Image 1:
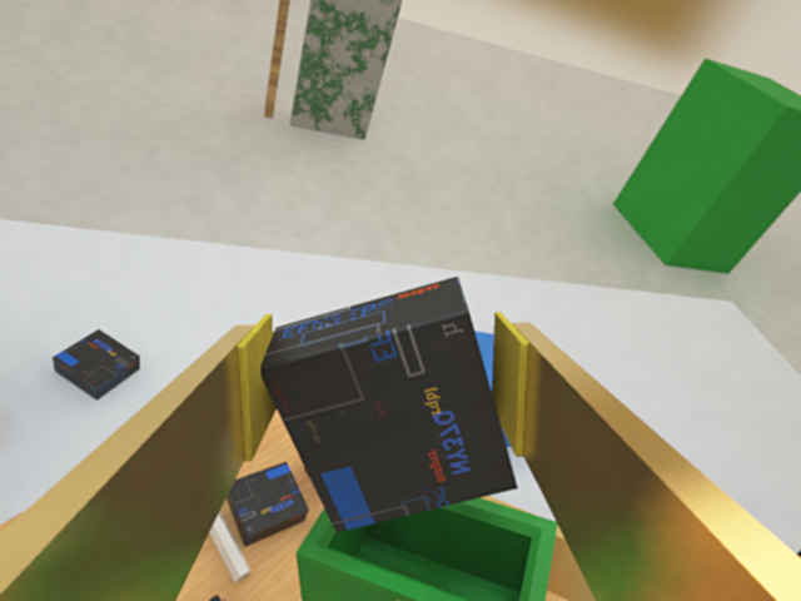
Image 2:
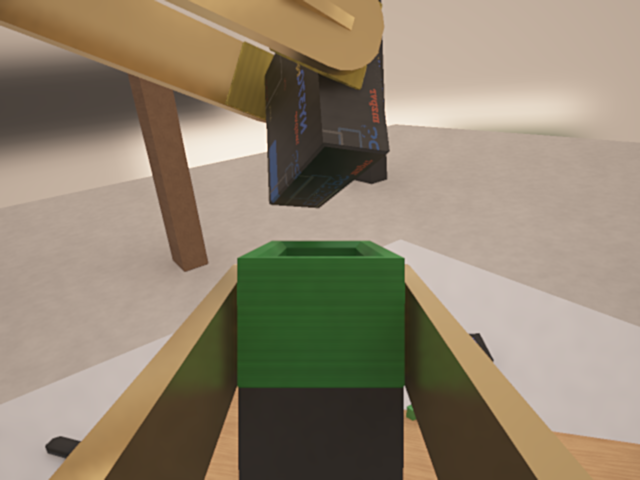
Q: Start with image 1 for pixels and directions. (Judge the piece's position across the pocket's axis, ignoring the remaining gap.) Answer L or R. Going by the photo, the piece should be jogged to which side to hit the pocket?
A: R
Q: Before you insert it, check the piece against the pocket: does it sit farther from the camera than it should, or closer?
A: Farther
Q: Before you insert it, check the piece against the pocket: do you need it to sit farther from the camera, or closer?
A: Closer
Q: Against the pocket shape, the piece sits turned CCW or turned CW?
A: CCW
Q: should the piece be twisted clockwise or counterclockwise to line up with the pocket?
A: clockwise
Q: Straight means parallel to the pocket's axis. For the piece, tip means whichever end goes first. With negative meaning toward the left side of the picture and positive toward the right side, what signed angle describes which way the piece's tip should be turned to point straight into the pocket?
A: -17°
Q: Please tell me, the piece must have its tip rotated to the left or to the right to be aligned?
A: To the left.
